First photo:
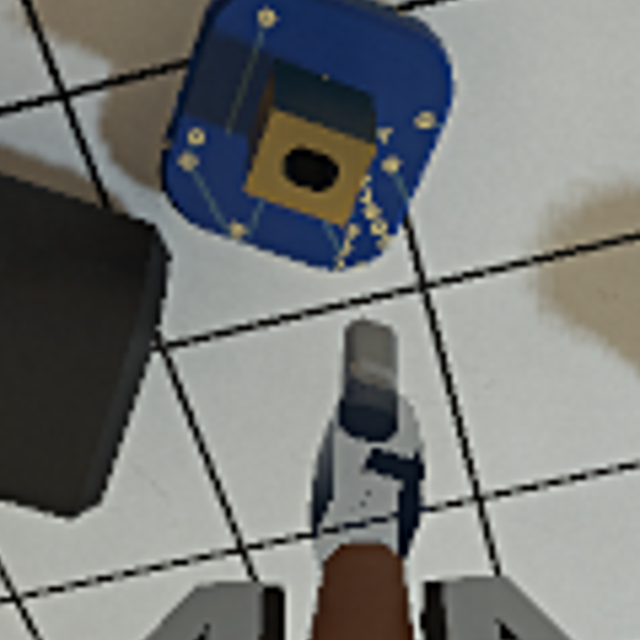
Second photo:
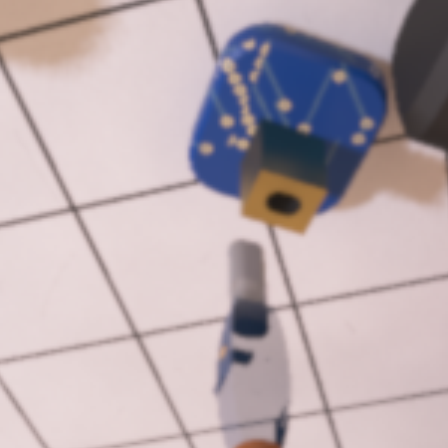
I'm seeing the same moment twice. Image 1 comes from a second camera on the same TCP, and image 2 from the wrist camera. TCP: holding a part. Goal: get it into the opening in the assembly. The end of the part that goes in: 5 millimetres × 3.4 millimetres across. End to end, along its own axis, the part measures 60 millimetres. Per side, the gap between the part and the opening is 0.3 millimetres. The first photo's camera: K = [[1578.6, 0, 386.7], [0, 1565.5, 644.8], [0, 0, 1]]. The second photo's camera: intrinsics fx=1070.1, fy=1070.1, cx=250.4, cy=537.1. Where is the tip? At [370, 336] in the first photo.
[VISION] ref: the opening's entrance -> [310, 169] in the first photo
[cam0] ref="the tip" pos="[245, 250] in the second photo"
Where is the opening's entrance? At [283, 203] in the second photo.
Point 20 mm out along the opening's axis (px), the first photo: [309, 270]
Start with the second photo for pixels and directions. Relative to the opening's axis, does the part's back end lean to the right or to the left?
Right
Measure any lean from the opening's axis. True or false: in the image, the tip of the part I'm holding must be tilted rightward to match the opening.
True
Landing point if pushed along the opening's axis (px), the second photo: [246, 161]
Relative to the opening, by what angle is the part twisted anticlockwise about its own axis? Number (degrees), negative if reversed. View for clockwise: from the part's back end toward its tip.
+1.6
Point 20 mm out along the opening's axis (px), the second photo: [285, 299]
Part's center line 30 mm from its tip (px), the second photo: [255, 425]
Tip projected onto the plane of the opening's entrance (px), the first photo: [366, 240]
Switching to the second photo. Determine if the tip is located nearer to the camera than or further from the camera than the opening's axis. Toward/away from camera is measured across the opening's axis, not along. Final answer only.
Nearer
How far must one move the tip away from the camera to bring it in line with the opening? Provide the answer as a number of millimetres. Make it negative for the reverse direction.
+7.6
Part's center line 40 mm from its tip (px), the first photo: [362, 620]
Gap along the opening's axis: 18.6 mm
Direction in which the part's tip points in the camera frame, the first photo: [0.01, -0.66, 0.75]
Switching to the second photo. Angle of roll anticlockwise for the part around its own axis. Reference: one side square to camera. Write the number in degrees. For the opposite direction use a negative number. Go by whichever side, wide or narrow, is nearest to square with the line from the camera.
-21.2
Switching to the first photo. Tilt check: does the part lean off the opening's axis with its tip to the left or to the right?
Right
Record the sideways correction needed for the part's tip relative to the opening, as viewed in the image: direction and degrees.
Left, 2.3°
